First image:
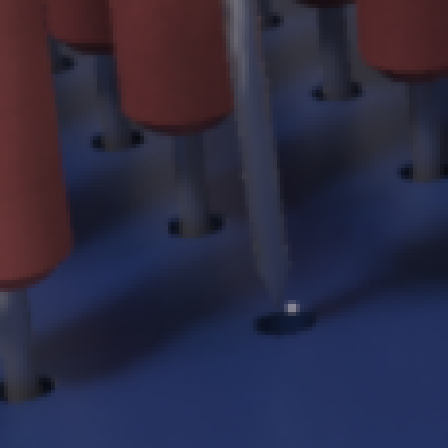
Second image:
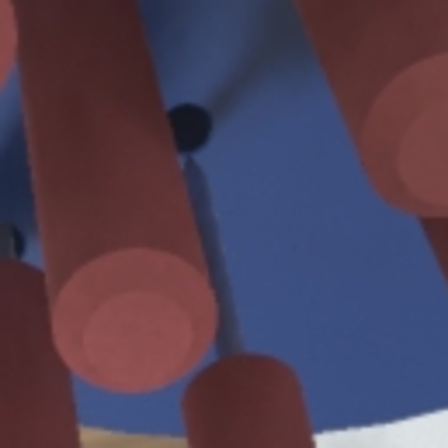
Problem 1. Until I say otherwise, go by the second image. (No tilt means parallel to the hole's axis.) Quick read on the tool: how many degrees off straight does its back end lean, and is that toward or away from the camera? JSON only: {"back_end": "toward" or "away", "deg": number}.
{"back_end": "away", "deg": 8}
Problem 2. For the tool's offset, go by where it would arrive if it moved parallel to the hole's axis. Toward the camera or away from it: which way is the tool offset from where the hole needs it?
Away
